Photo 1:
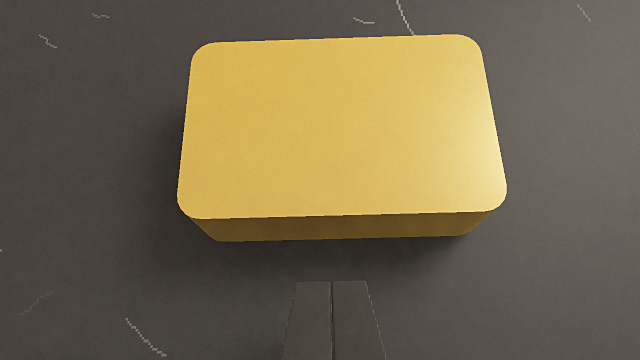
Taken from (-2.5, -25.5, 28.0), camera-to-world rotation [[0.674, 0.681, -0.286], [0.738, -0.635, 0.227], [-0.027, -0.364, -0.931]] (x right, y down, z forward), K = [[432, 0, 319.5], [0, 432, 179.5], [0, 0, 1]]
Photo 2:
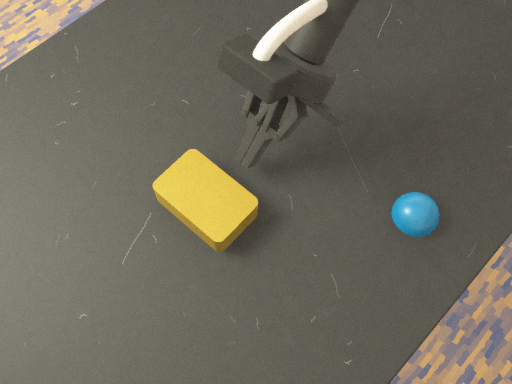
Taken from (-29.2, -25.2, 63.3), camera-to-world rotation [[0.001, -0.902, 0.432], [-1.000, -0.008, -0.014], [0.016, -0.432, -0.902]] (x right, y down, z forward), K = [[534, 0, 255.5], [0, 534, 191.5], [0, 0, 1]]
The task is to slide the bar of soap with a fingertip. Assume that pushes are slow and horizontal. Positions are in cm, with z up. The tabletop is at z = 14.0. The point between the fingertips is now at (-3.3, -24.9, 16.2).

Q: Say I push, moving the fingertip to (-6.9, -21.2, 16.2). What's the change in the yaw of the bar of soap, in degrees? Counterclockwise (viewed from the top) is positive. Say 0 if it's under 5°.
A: 0

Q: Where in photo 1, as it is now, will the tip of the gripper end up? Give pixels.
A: (339, 133)

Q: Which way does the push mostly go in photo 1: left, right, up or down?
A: up

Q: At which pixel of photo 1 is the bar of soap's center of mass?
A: (337, 139)
